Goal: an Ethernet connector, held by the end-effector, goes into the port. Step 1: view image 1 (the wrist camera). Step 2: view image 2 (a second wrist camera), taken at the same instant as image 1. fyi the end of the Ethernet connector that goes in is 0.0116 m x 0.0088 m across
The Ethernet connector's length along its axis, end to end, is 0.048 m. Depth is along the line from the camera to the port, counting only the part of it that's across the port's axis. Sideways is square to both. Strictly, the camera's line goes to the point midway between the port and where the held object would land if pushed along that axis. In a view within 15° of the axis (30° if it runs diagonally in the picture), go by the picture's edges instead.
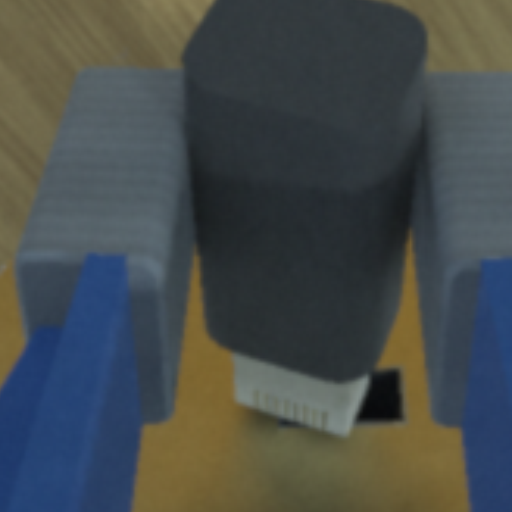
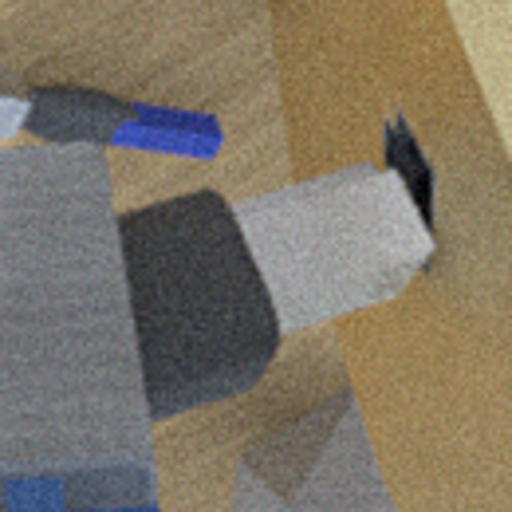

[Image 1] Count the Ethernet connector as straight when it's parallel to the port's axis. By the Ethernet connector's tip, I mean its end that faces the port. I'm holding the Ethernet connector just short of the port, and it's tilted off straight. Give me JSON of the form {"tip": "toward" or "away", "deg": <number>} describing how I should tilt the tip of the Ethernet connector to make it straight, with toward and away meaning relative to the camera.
{"tip": "toward", "deg": 9.3}

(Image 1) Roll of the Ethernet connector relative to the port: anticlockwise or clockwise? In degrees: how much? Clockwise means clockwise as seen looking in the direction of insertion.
clockwise, 20.2 deg

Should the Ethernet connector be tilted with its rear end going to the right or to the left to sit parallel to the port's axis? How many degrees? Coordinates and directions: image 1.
left, 2.0 deg

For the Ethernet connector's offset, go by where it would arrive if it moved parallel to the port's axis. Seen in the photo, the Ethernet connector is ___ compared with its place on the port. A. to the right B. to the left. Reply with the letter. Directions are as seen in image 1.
B

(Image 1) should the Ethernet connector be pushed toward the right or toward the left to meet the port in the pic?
toward the right

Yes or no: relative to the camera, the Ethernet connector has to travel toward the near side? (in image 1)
No

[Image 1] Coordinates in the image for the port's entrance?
(342, 397)

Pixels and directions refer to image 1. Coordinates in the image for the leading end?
(302, 394)

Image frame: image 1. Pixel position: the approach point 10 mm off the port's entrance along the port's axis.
(341, 331)

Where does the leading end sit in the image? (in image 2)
(397, 233)

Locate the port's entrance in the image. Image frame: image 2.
(412, 191)

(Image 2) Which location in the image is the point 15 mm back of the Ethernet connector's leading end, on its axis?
(234, 286)

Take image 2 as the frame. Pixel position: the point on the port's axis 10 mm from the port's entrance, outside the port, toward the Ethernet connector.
(295, 213)

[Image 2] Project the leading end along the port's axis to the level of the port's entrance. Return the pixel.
(414, 230)

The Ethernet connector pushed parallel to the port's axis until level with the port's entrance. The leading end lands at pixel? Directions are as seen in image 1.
(302, 402)

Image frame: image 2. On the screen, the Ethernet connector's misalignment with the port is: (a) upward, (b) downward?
(b) downward

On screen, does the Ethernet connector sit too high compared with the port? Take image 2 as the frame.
No
